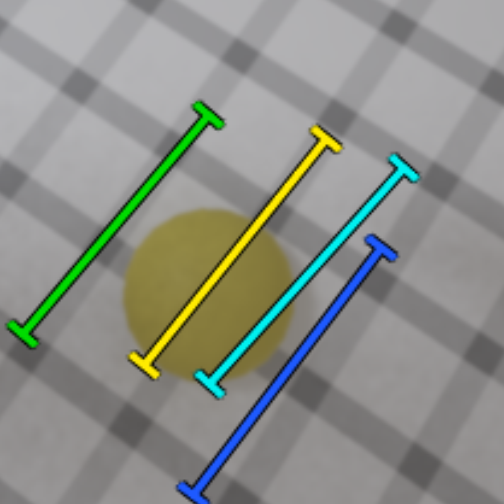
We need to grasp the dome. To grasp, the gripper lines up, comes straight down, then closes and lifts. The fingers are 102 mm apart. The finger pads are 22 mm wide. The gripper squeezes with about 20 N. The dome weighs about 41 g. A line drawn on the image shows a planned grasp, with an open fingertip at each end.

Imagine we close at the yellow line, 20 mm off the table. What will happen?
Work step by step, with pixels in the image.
Open fingertips: [144, 365] and [326, 138]
Way in: clear.
The fingers overlap it by 12 mm from their tips.
They meet a corner or a slope.
That's too steep for friction to hold.
Answer: It slips out of the fingers as they lift.
